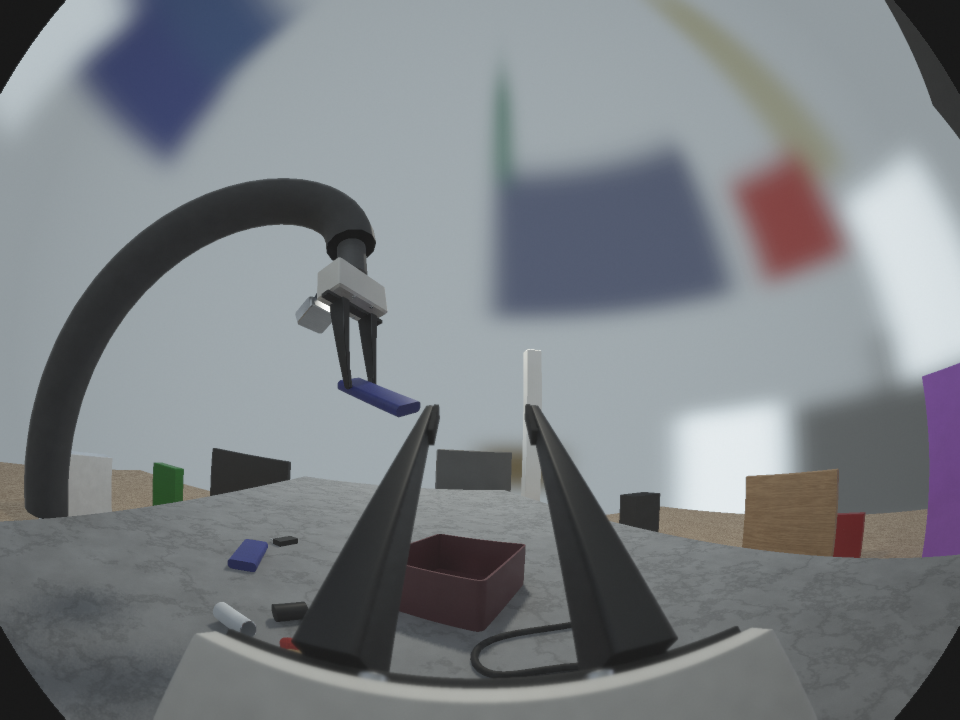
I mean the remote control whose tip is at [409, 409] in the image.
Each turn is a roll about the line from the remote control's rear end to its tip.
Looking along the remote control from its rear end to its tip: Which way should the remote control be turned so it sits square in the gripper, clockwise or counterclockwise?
counterclockwise
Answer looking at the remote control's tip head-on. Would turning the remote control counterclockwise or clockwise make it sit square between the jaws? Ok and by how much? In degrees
clockwise, 20°
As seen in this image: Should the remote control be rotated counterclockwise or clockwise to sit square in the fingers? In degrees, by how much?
clockwise, 20°
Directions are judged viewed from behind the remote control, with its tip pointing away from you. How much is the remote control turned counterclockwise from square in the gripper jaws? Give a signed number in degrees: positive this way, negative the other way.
-20
